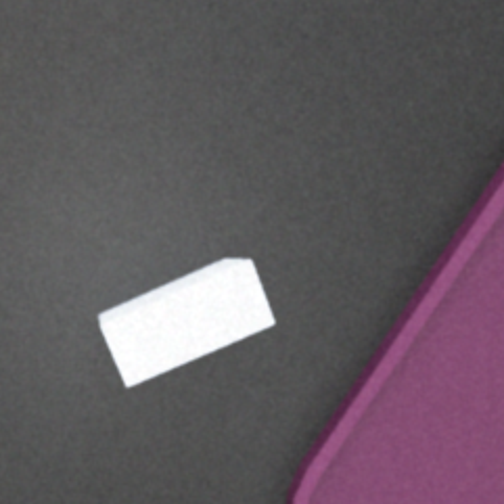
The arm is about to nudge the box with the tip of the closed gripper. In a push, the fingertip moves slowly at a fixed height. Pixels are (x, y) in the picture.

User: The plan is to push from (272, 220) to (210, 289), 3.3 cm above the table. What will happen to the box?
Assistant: It slides along with almost no turn.
